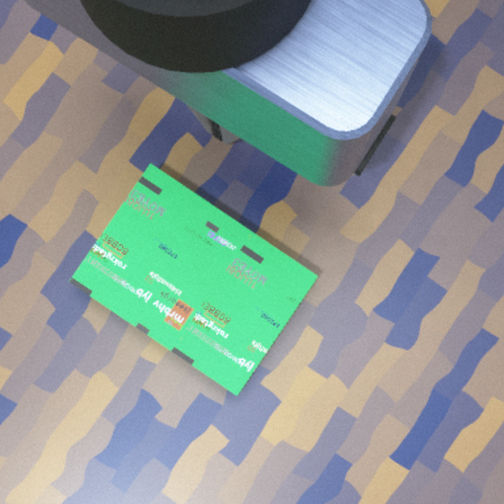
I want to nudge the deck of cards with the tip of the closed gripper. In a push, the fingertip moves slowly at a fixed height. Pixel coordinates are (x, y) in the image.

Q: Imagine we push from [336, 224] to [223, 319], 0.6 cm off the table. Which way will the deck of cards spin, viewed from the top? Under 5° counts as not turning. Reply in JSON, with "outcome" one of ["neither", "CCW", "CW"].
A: {"outcome": "CW"}
